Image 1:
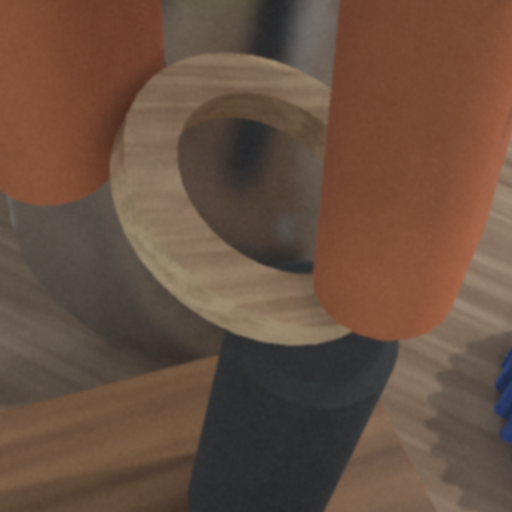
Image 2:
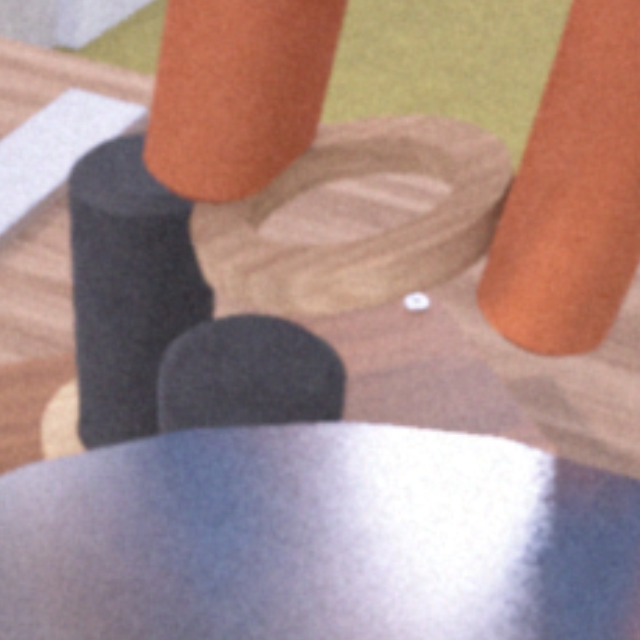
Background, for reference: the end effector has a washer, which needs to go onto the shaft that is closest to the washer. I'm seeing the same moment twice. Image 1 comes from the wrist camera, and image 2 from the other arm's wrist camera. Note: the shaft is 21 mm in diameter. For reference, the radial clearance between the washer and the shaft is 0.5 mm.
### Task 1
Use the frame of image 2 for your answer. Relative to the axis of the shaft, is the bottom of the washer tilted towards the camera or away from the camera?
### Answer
towards
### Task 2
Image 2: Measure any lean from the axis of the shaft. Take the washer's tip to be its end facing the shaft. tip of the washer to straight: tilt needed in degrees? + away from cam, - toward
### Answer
+3.7°
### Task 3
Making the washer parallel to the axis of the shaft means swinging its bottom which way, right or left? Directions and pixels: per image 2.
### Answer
left
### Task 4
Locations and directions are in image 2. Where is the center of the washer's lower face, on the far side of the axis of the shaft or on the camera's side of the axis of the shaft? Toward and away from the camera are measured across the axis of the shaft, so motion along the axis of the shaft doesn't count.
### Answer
camera's side
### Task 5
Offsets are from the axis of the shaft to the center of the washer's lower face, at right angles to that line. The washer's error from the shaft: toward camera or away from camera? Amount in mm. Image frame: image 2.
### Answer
Toward camera, 0.8 mm.
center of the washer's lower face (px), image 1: [260, 201]
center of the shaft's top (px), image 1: [317, 320]
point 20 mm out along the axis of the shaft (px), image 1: [355, 213]
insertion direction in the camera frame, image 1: [-0.16, 0.67, 0.73]
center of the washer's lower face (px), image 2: [358, 225]
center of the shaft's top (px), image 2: [254, 359]
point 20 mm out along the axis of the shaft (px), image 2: [262, 204]
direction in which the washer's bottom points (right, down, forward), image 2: [0.23, 0.86, 0.46]
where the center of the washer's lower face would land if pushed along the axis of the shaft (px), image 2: [342, 370]
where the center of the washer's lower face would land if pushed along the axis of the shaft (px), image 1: [235, 305]
